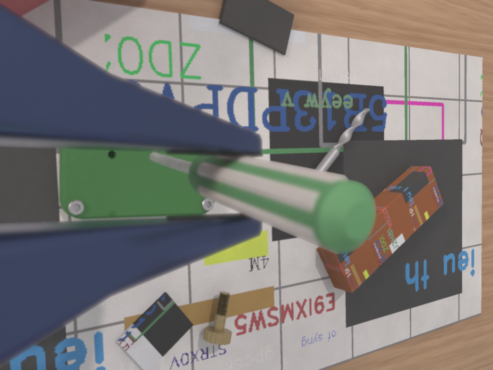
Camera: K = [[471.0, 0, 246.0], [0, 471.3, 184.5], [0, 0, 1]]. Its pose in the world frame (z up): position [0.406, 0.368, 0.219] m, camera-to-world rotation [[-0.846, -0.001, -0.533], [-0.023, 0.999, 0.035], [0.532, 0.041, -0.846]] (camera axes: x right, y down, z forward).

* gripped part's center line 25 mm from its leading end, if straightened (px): (180, 156)

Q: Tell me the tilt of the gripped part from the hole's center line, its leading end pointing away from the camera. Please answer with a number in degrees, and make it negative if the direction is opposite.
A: 4

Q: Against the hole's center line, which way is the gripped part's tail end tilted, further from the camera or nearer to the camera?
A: nearer

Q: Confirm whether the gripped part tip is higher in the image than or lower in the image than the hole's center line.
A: lower

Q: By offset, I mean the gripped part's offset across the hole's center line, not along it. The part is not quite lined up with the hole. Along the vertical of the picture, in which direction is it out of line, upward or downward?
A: Downward

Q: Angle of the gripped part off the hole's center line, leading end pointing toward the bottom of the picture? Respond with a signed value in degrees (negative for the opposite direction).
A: -6

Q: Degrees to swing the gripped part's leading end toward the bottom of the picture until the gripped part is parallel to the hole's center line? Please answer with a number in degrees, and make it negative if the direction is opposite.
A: 6
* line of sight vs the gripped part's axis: 18°
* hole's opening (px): (111, 154)

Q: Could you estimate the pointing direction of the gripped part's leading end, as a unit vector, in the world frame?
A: [-0.07, -0.10, -0.99]
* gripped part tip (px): (153, 156)

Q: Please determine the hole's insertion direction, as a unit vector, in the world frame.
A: [0.00, 0.00, -1.00]

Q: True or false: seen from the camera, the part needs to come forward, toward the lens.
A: True

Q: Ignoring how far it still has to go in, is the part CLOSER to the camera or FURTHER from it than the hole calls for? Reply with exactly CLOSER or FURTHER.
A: FURTHER

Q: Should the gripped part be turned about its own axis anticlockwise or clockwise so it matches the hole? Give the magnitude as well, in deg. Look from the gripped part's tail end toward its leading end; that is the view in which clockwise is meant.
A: Hard to tell from this view: somewhere between 9° clockwise and 20° anticlockwise. A closer look or another angle would help.
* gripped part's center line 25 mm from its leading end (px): (175, 163)

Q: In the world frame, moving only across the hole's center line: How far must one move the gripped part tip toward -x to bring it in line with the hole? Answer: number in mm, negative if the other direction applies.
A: -3.6
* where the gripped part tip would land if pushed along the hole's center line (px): (119, 157)

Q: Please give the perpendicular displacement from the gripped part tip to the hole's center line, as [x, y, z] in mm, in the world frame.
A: [3.6, -1.2, 0.0]
